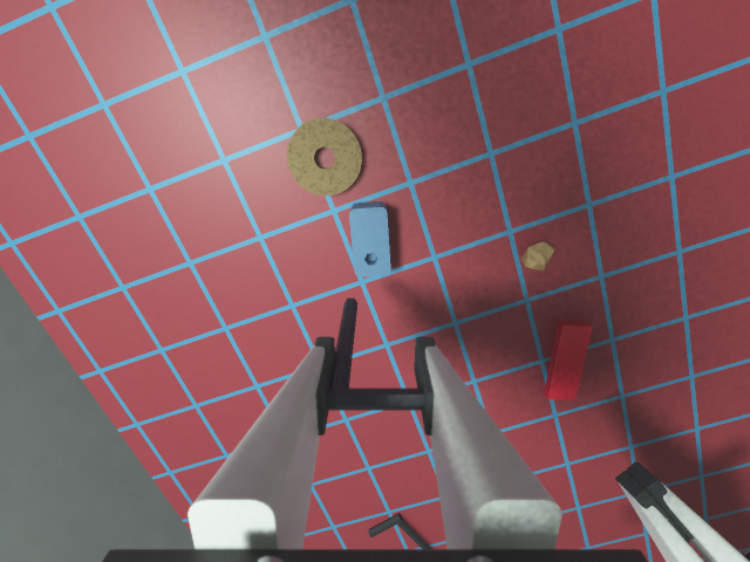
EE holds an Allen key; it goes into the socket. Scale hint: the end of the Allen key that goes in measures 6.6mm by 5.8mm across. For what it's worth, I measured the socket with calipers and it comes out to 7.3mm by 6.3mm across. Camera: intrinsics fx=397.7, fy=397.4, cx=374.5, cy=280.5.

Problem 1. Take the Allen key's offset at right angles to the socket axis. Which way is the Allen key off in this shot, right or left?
It's off to the left.
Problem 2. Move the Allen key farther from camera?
No
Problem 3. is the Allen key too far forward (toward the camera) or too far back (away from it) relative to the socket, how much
too far back, 12.1 mm
